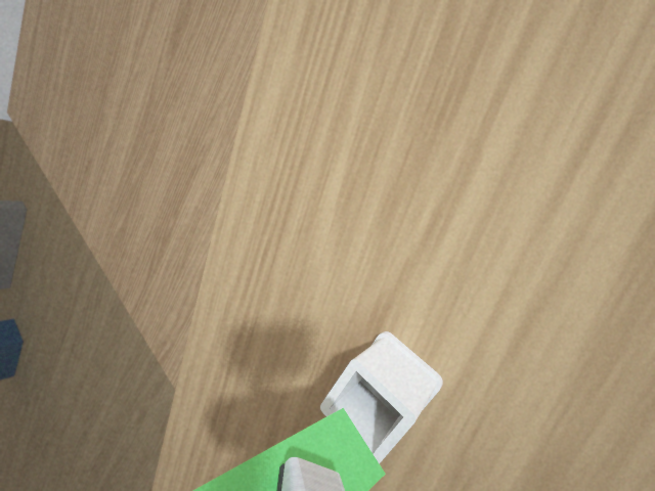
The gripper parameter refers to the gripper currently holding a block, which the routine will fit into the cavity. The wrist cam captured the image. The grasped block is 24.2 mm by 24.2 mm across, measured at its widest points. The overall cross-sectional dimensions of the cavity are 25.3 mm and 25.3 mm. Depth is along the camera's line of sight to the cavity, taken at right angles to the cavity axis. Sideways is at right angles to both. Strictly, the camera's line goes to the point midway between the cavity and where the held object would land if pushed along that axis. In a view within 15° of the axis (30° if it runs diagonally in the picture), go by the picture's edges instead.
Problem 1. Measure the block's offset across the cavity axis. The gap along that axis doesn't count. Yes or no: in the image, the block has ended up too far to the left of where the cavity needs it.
No
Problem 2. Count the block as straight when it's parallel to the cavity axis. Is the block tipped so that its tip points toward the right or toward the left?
Its tip points toward the right.
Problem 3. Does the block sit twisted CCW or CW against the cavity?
It sits twisted 7° CW.
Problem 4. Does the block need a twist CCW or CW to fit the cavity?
It needs a 7° twist CCW.
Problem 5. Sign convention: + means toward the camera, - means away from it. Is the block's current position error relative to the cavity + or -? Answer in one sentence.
The error is -.
